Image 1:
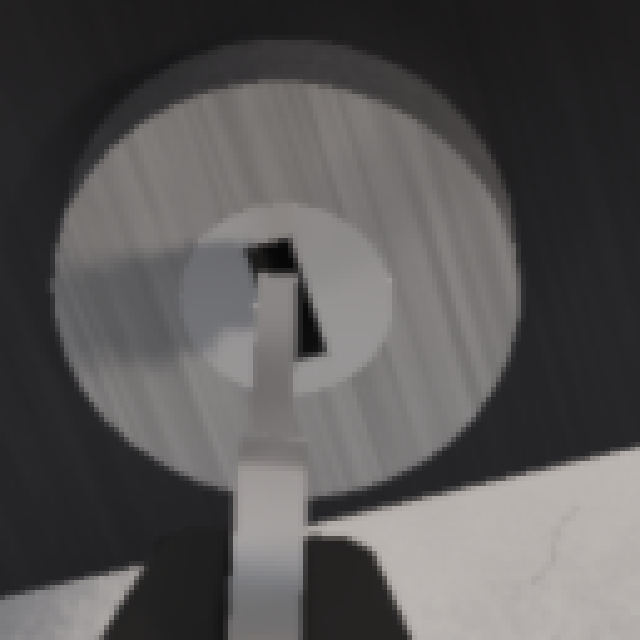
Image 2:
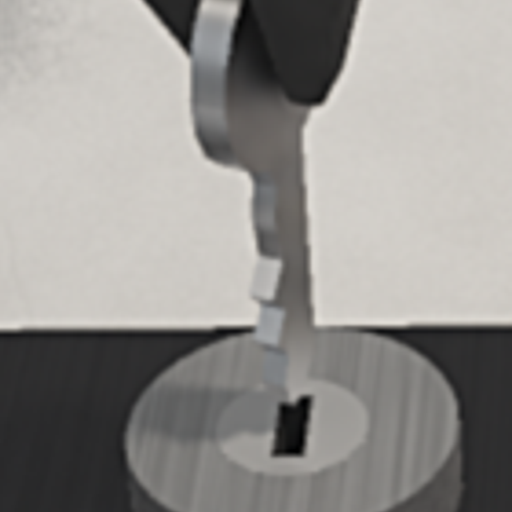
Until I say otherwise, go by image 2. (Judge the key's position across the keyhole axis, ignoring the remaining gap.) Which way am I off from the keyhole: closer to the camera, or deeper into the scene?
Deeper into the scene.

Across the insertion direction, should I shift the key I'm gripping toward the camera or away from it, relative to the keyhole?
I should shift it toward the camera.

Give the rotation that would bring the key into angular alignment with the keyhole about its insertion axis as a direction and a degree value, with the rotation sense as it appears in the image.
anticlockwise 20 deg
